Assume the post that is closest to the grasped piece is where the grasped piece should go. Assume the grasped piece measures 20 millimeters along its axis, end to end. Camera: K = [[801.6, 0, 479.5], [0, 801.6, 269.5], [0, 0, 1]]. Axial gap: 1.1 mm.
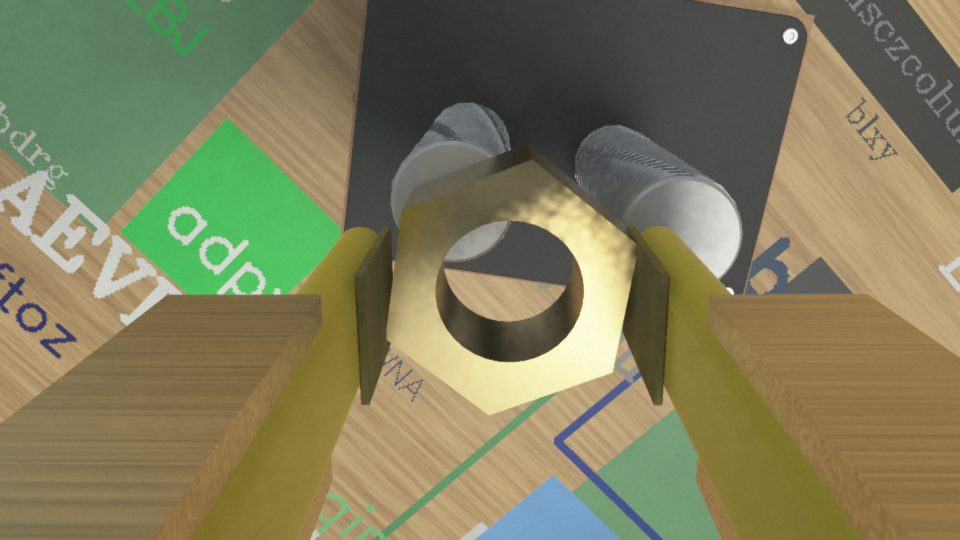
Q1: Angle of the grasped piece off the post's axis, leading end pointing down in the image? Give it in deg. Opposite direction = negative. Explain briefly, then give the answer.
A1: Leading end at (508, 260)
20 mm back along its center line: (509, 292)
If it were straight, that would be at (509, 292)
The difference has a component of 0.0 px up in the image
At about 5.81 px/mm, that's 0.0 / 5.81 = 0.0 mm
Its back end leans asin(0.0 / 20) = 0° that way
Final answer: 0

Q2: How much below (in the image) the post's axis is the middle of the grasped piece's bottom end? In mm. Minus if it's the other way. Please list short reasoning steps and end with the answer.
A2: Leading end at (508, 260), post at (452, 203)
Gap along the axis ≈ 1.1 mm
Pushed straight on, it lands at (508, 258)
Its miss has a component of 55.1 px down in the image
Scale that way ≈ 5.19 px/mm
Offset = 55.1 / 5.19 = 10.6 mm
Final answer: 10.6

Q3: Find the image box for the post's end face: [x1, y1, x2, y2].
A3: [394, 144, 510, 259]

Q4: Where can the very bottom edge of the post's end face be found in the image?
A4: (452, 259)

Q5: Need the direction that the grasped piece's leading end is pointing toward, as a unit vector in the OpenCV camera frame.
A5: [0.02, -0.28, 0.96]

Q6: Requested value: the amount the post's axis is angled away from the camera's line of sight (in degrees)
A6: 12°

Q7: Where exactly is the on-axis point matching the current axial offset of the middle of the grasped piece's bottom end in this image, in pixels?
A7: (452, 204)
